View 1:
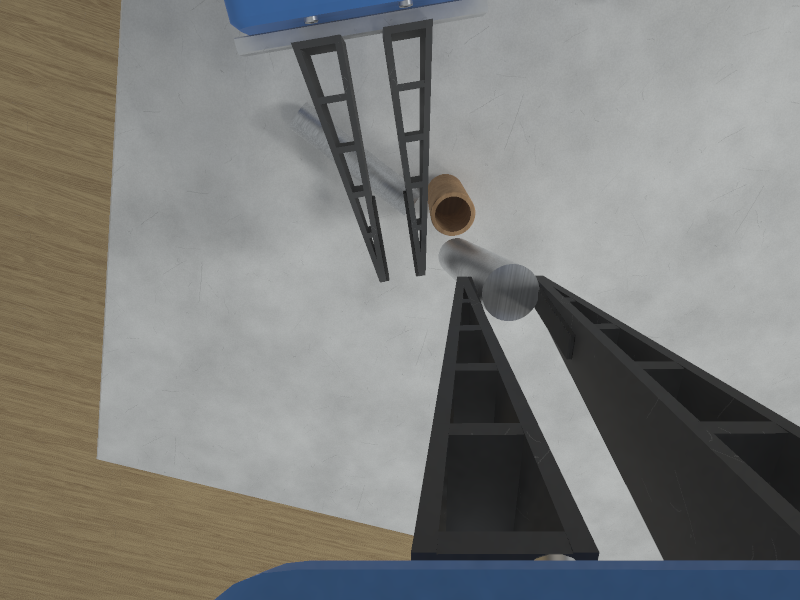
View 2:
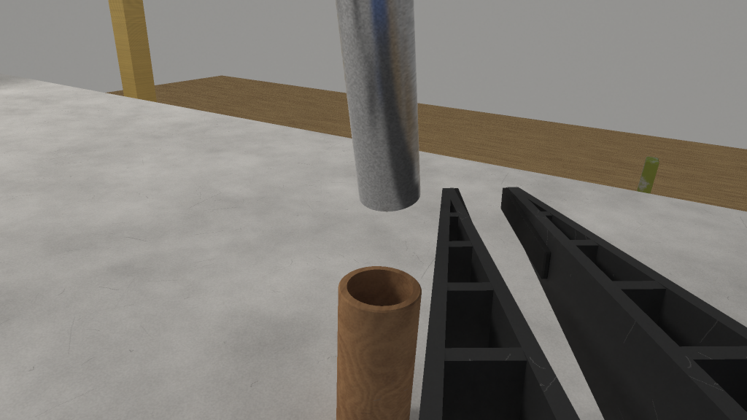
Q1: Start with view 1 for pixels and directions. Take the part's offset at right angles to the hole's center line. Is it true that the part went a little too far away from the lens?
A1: Yes
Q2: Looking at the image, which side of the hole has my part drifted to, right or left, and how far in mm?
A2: Left, 4.6 mm
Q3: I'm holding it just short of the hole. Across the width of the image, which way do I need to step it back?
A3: To the right.
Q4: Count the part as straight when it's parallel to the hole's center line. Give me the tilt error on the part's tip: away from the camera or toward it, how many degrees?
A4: Away from the camera, 9°
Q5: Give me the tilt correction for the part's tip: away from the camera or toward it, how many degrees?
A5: Toward the camera, 9°
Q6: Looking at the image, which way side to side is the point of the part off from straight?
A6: Left
